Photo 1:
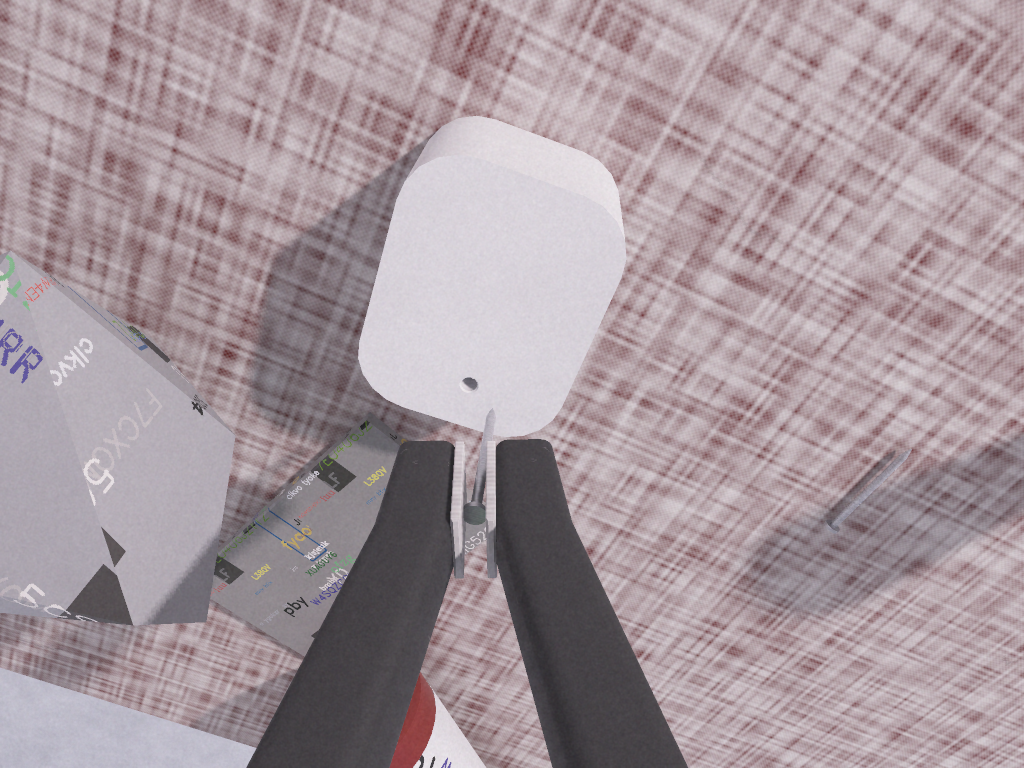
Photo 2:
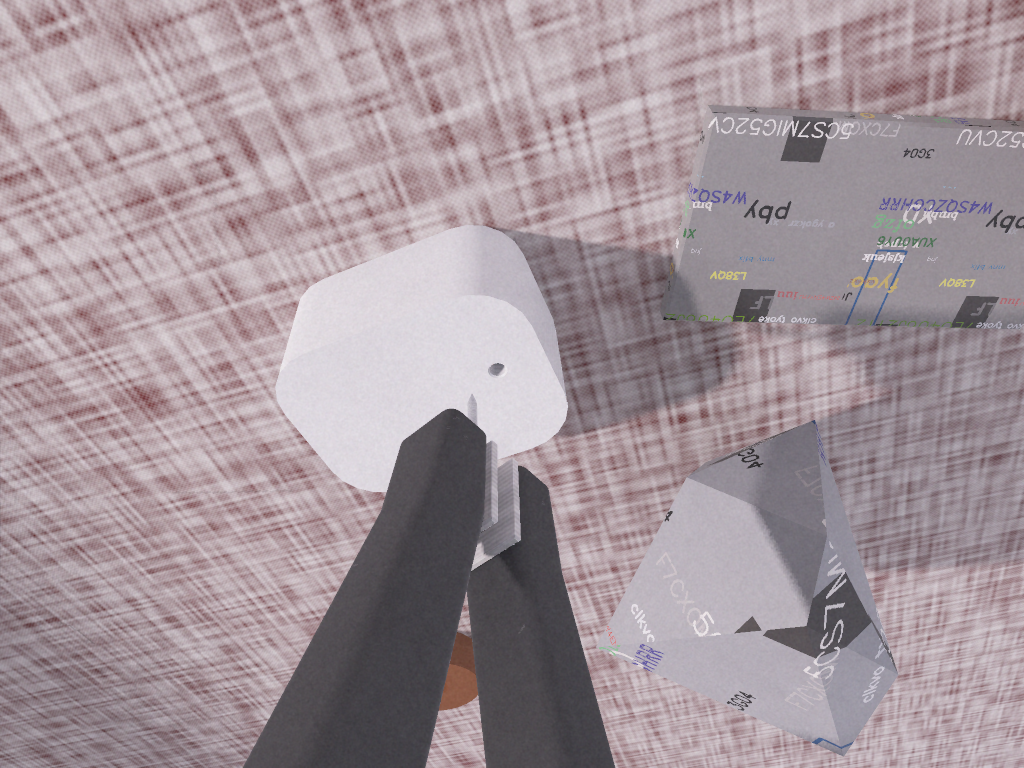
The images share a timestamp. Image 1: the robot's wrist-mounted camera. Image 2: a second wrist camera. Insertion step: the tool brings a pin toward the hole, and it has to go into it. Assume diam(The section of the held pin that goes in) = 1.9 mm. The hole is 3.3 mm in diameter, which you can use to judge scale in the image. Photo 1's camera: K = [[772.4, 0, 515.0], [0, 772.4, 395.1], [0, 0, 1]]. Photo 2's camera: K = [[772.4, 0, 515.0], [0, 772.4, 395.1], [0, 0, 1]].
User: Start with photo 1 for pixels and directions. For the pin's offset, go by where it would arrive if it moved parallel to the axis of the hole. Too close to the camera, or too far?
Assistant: Too close.

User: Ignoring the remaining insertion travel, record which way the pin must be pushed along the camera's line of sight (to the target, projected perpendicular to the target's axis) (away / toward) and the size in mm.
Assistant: Away, 2.9 mm

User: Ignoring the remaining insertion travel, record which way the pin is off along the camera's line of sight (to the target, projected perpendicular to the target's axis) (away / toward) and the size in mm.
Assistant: Toward, 2.9 mm

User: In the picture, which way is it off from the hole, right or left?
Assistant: right
